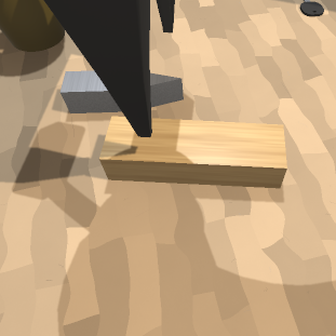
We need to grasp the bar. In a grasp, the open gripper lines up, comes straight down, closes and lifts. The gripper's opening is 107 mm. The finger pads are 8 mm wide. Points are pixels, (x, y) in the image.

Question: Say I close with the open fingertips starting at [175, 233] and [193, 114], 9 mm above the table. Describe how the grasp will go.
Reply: It's held firmly, and lifts cleanly.
